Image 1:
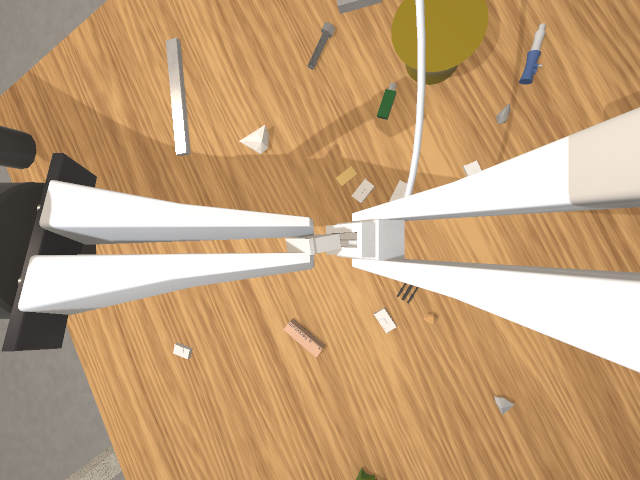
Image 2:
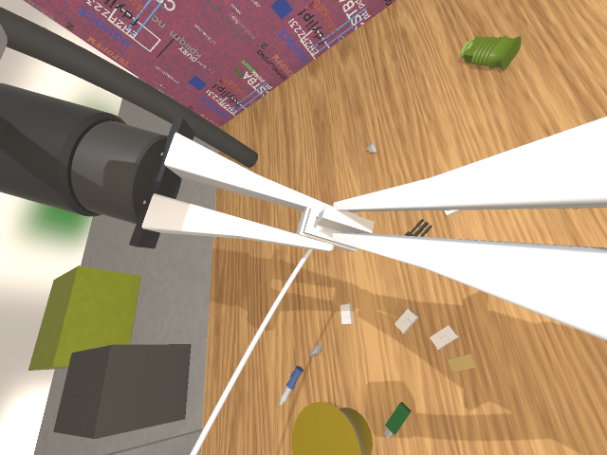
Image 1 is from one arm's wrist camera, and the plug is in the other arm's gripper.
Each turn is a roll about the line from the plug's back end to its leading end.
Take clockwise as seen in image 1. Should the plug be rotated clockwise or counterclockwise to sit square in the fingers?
Counterclockwise
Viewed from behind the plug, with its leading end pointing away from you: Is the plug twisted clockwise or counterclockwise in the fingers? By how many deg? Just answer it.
Clockwise, 17°
